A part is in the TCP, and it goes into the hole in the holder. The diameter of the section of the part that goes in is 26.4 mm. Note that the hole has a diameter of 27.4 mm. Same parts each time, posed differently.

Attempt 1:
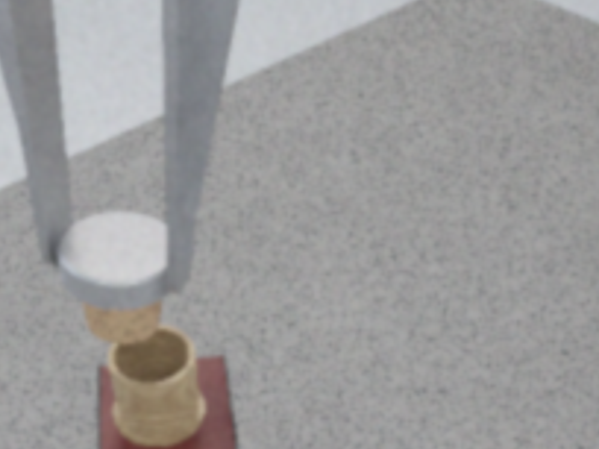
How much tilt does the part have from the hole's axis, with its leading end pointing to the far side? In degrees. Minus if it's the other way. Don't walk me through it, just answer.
-2.2
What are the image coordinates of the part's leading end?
(123, 319)
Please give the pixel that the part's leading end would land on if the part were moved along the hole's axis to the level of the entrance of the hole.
(131, 366)

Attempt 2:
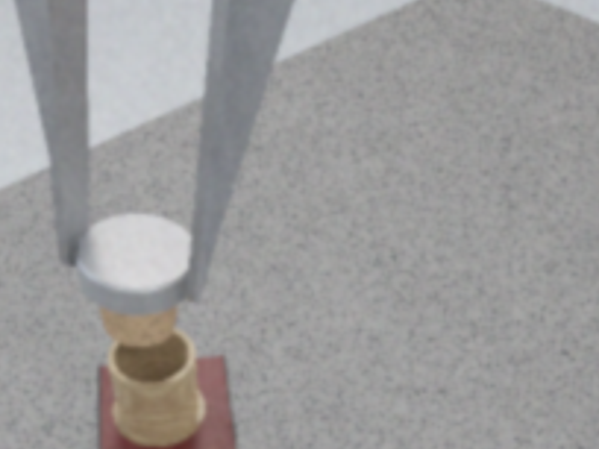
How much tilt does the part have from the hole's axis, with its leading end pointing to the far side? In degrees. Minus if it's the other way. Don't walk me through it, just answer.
-0.2
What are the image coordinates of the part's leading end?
(139, 321)
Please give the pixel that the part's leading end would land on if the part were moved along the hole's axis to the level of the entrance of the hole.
(146, 366)

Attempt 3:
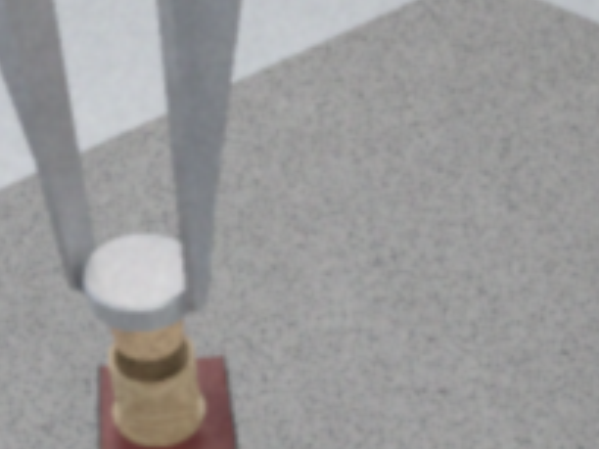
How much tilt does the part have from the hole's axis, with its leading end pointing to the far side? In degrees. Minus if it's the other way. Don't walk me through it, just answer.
0.0
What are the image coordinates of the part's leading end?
(148, 335)
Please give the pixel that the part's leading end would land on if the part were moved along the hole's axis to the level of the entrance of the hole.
(151, 354)

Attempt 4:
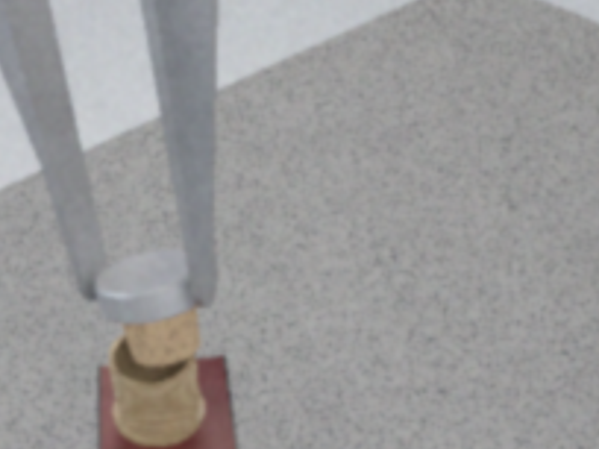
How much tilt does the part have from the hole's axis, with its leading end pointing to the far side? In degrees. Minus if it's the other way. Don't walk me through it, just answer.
-19.4
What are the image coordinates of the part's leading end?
(166, 348)
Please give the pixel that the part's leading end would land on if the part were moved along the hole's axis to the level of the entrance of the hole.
(167, 357)

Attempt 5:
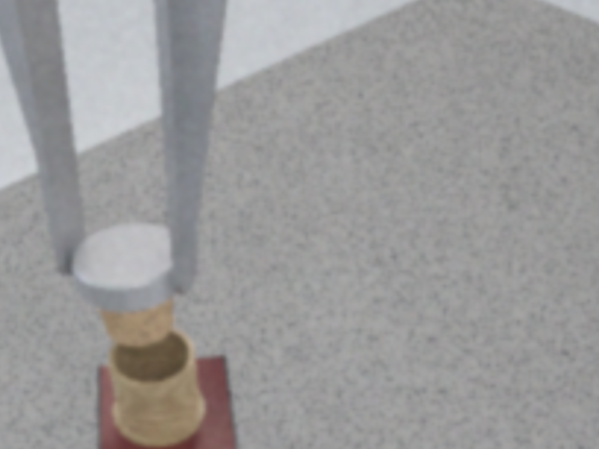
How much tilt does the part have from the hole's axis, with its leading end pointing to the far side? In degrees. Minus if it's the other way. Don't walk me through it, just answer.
-5.9
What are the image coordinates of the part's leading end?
(139, 324)
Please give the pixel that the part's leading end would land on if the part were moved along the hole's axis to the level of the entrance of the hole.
(142, 342)

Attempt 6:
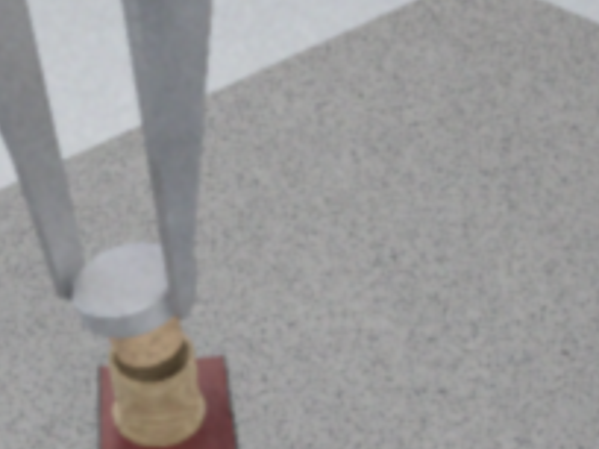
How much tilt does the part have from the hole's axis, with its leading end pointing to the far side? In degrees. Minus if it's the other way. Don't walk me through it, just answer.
-4.3
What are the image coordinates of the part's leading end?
(149, 342)
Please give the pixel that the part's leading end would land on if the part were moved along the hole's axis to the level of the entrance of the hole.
(151, 354)
